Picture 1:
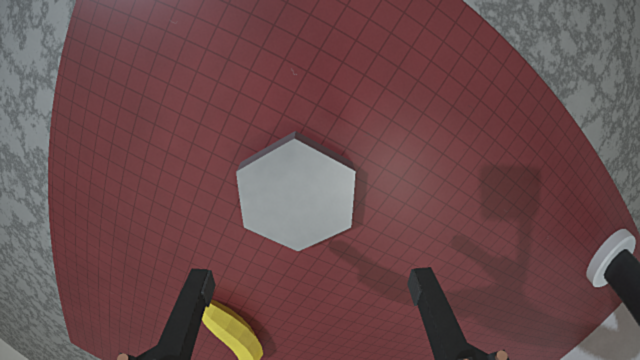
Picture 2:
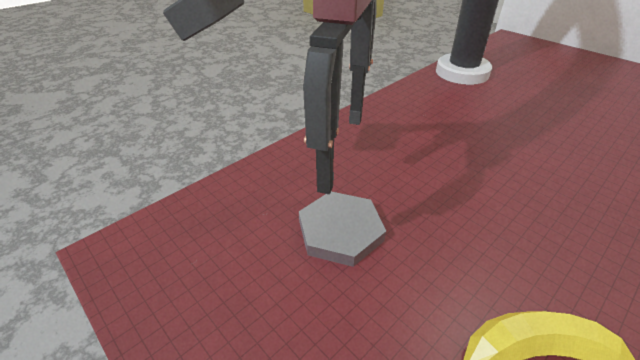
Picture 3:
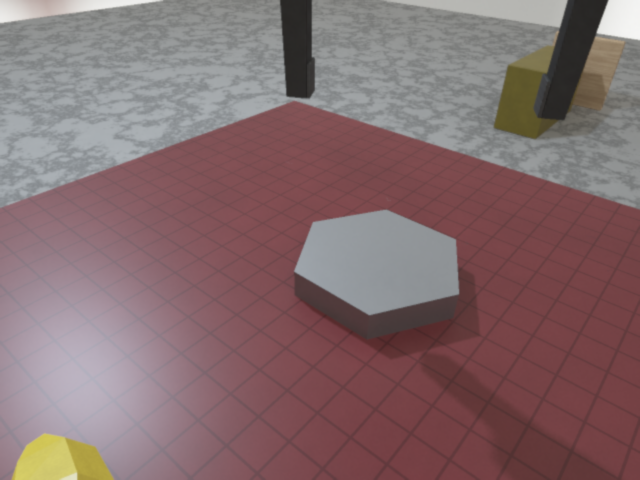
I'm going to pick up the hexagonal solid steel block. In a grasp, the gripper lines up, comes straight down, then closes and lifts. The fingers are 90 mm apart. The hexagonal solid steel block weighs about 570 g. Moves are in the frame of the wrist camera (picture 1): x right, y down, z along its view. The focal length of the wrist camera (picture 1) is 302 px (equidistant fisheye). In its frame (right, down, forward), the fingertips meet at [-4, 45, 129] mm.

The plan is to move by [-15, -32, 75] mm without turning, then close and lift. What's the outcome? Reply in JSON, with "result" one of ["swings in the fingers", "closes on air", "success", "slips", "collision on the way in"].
{"result": "success"}

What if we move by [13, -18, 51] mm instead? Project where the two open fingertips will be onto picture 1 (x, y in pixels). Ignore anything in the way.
[260, 223] and [406, 222]

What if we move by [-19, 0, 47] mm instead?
[210, 252] and [356, 253]

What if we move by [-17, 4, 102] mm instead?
[236, 240] and [350, 241]

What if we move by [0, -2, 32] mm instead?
[232, 257] and [393, 256]

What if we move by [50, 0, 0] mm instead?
[323, 281] and [499, 267]

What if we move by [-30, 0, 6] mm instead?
[164, 268] and [344, 274]

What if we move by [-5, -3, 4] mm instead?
[205, 268] and [396, 268]
